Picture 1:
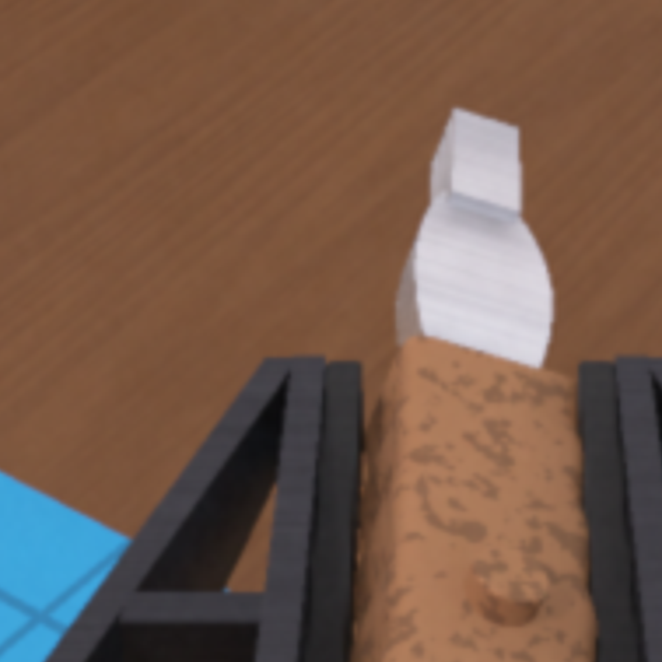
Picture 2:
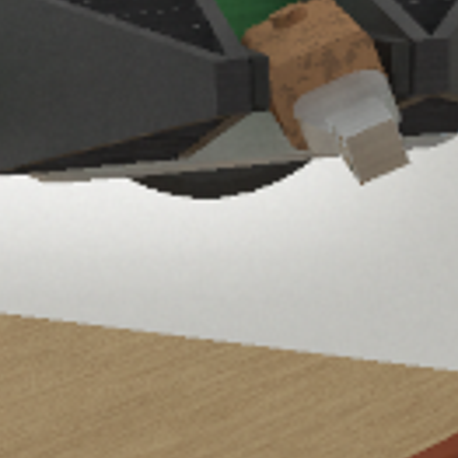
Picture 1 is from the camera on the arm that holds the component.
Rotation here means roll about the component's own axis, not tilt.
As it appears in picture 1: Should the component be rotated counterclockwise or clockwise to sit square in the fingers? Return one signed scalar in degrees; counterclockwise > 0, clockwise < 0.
19

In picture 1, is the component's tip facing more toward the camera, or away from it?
Away

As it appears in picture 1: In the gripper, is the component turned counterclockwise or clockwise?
Clockwise
